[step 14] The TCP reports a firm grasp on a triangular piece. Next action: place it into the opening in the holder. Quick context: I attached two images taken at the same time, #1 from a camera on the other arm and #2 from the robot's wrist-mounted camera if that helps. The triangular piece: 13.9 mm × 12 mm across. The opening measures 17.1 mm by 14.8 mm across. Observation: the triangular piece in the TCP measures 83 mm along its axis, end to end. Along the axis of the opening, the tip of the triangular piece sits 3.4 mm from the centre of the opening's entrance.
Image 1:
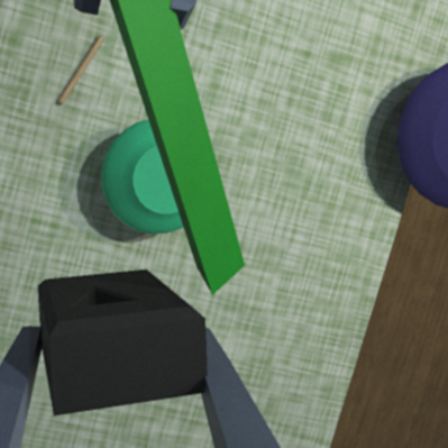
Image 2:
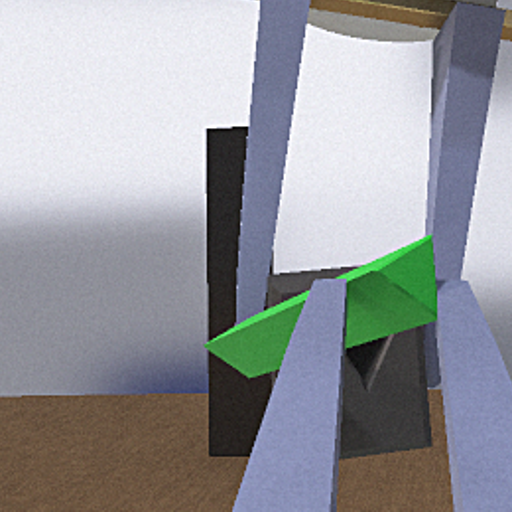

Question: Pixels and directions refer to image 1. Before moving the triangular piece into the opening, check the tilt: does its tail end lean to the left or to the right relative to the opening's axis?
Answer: left

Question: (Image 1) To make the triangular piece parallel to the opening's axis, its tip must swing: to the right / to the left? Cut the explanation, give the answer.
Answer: left

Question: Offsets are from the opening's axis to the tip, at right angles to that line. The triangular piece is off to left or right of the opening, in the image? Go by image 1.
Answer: Right

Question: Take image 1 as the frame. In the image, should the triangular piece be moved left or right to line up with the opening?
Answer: Left

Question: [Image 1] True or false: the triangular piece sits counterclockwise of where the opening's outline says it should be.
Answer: True.

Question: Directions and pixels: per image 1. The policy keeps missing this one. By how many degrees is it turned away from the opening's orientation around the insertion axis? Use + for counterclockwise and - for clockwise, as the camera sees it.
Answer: 22°

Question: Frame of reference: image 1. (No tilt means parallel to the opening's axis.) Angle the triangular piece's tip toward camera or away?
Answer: toward

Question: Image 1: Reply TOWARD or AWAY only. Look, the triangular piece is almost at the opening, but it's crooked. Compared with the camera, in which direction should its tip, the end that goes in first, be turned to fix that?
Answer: TOWARD

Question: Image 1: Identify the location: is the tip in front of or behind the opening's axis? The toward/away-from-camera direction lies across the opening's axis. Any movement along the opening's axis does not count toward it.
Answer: behind
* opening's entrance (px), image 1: (101, 297)
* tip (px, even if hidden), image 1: (218, 276)
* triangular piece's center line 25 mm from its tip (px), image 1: (194, 200)
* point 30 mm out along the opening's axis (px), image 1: (95, 187)
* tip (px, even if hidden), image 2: (233, 347)
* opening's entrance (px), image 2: (364, 345)
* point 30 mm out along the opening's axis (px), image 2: (389, 373)
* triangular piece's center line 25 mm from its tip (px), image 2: (275, 330)
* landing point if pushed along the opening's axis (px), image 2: (233, 344)
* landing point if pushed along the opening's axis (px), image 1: (218, 288)

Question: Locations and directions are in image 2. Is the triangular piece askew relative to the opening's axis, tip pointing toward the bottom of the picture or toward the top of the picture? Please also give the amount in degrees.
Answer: 17 deg down
